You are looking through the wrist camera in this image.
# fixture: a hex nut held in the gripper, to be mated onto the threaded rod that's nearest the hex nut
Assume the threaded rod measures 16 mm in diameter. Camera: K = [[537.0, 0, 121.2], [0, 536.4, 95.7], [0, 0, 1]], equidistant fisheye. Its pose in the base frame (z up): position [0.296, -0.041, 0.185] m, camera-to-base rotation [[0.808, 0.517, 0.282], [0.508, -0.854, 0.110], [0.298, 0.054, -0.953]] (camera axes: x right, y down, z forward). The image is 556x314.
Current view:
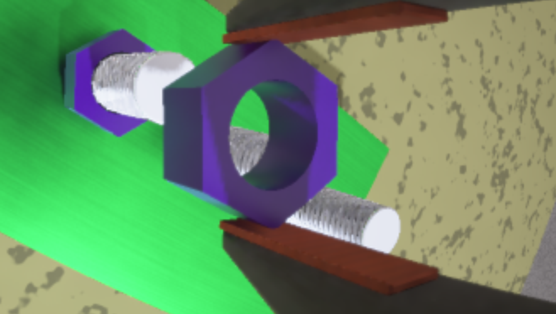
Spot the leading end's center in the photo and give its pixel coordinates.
(229, 130)
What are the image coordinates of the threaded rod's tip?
(169, 88)
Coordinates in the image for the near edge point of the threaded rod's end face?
(137, 82)
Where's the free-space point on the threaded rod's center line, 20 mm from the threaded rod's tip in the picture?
(212, 92)
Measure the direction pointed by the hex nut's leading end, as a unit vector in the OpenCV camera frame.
[-0.34, 0.00, 0.94]
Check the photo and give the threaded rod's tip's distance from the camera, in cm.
11.3 cm
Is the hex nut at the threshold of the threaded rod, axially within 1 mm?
no
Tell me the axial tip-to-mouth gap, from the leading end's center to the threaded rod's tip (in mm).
23.4
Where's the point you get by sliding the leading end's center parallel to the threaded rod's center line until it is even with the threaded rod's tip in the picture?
(176, 118)
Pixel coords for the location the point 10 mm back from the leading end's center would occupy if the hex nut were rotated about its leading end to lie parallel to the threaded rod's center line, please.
(260, 137)
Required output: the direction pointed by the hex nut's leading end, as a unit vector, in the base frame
[-0.01, -0.07, -1.00]
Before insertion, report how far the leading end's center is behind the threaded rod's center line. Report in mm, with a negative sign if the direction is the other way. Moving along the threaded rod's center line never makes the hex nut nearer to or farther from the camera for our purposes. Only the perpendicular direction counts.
2.9
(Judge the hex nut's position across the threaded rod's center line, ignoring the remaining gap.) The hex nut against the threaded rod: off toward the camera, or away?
away
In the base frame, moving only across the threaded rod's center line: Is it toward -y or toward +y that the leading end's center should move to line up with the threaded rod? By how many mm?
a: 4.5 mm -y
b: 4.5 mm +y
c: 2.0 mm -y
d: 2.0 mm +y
b
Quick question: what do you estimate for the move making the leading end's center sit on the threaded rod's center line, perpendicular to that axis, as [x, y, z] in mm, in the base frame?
[-4.9, 4.5, 0.0]
